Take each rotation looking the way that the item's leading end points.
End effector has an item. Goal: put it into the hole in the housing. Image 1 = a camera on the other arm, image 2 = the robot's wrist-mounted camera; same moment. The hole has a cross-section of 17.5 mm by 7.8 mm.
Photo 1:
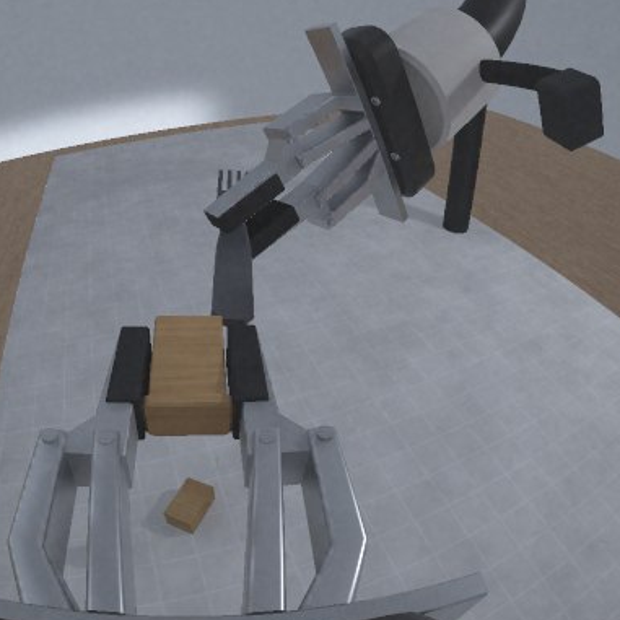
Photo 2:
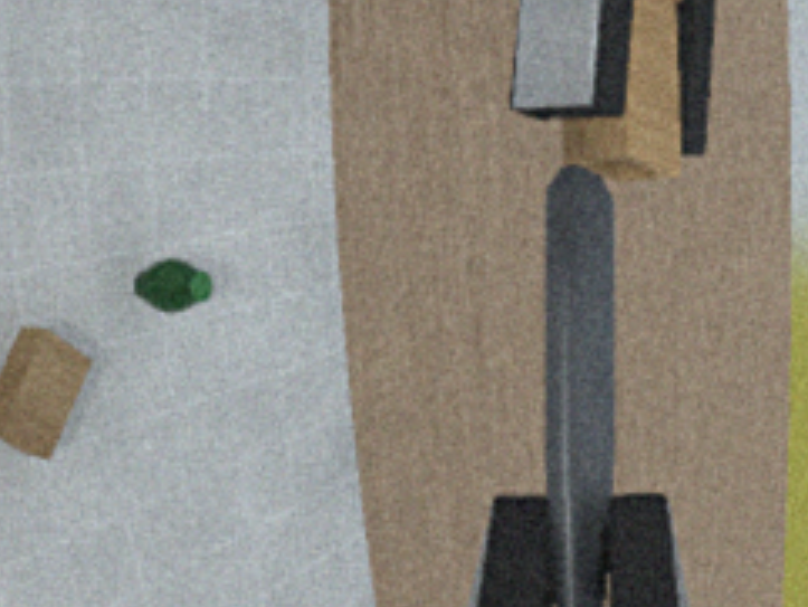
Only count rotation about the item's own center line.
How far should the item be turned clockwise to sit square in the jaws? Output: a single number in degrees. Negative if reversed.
30
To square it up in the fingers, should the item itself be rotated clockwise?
yes
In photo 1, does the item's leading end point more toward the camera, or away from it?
toward
